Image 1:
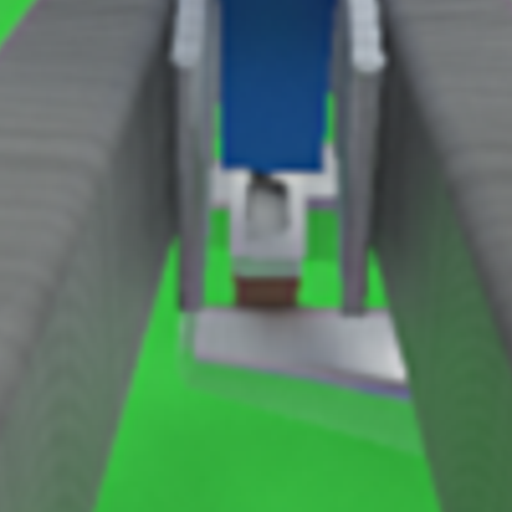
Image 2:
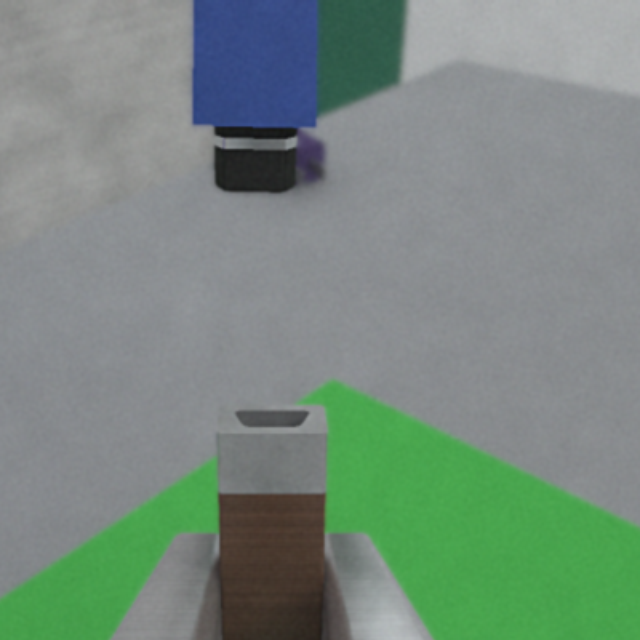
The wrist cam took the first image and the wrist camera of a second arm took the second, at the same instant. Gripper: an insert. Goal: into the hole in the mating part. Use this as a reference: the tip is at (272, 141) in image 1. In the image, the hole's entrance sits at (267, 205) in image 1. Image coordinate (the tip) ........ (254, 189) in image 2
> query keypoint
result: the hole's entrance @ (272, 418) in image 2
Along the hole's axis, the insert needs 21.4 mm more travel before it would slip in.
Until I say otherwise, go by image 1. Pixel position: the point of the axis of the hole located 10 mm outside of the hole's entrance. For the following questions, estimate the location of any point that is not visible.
(267, 171)
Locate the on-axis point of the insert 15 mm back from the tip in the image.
(274, 68)
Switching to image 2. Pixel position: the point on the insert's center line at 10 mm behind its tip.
(255, 61)
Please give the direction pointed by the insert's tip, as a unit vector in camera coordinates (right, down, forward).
[-0.02, 0.90, 0.44]
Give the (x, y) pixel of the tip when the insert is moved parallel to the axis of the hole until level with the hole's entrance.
(256, 420)
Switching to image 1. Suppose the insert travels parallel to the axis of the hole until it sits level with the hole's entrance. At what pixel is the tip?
(271, 220)
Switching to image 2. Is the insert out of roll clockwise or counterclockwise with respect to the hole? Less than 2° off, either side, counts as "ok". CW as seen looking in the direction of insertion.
ok
